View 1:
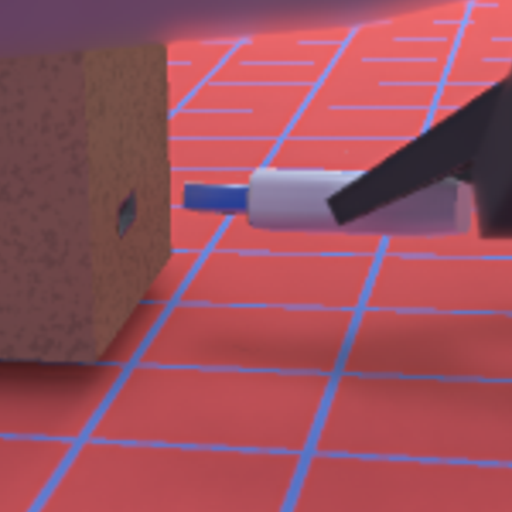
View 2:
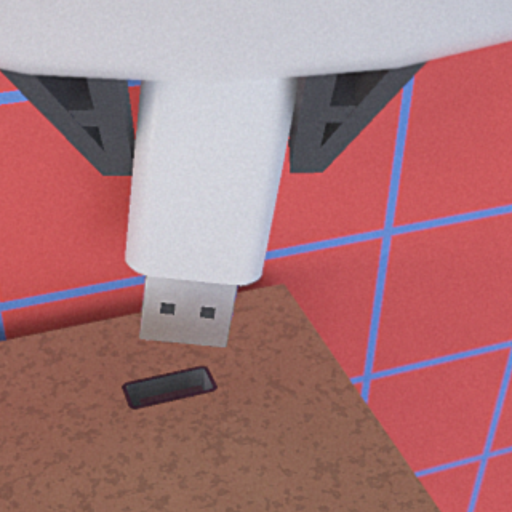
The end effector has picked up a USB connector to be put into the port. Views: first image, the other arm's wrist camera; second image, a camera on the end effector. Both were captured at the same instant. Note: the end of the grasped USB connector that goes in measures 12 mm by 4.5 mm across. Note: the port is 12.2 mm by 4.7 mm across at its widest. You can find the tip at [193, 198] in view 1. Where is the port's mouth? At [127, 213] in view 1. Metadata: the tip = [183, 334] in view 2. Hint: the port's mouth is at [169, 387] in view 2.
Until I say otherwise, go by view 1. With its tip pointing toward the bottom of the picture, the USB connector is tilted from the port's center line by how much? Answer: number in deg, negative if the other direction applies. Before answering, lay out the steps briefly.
Tip at [193, 198]
30 mm back along its center line: [368, 204]
If it were straight, that would be at [372, 200]
The difference has a component of 4.3 px toward the bottom of the picture
At about 6.11 px/mm, that's 4.3 / 6.11 = 0.7 mm
Its tail end leans asin(0.7 / 30) = 1° that way, so its tip points toward the top of the picture
Answer: -1

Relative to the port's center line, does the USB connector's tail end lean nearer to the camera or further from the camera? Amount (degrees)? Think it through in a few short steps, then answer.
If it were straight, the USB connector would be seen about 79° from end-on
It's seen about 71° from end-on
Its tail end leans 79 - 71 = 8° nearer to the camera, so its tip points further from the camera
Answer: Nearer, 8°

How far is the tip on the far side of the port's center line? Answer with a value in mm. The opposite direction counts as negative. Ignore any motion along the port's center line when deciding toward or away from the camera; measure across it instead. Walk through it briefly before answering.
View 1: tip at [193, 198], port at [127, 213]
View 2: tip at [183, 334], port at [169, 387]
Let g be the gap along the axis, d the offset away from view 1's camera, and s the offset downward in view 1
s ≈ -2.7 mm
In view 1 it looks 11.4 mm out along the axis: 0.97 g + 0.22 d = 11.4
In view 2 it looks 2.2 mm across the axis (right is positive): -1.0 d + 0.01 s = 2.2
Solving: g = 12.3 mm, d = -2.2 mm
Answer: -2.2

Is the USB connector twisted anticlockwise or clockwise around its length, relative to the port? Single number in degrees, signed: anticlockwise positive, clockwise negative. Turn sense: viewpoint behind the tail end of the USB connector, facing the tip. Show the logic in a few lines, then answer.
Across its tip, its midline runs from [192, 211] to [194, 185]
Matched to the port, that would run from [194, 211] to [193, 185]
So it's rolled about 18° clockwise
Answer: -18

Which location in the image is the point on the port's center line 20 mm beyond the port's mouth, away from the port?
[240, 214]

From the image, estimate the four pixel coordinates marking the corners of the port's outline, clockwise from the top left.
[134, 191], [135, 217], [119, 235], [118, 209]

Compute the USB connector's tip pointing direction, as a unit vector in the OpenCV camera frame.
[-0.89, -0.10, 0.44]

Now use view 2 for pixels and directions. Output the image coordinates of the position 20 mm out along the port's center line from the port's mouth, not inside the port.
[164, 277]

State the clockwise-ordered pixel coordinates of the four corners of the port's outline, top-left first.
[125, 385], [203, 368], [213, 388], [133, 406]

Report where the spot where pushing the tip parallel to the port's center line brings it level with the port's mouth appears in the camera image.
[185, 399]

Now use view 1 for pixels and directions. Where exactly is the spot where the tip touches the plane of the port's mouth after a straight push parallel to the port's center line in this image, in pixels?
[124, 197]
